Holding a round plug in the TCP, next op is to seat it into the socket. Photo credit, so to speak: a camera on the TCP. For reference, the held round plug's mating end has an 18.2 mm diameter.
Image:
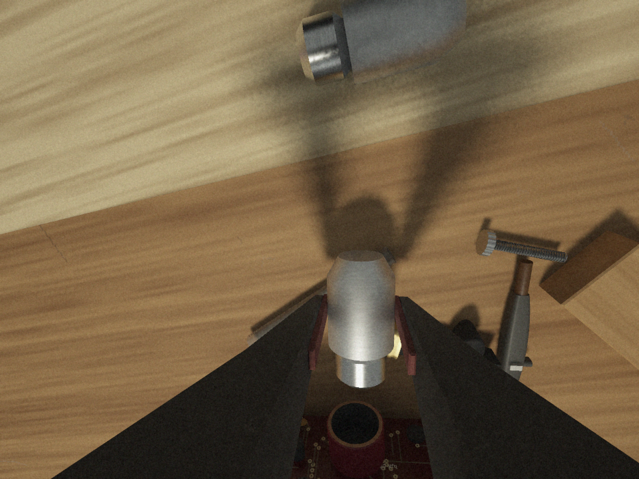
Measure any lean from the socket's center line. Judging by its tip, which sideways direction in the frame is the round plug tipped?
Left

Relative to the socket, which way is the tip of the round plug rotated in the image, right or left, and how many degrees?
Left, 3 degrees

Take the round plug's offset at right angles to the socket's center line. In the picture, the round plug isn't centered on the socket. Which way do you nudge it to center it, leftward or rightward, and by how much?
Leftward, 3.4 mm

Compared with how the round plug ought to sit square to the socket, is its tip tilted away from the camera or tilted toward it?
Toward it

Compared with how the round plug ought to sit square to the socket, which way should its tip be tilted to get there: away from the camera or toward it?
Away from the camera

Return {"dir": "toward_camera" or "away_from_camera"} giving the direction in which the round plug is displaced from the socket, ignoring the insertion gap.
{"dir": "toward_camera"}
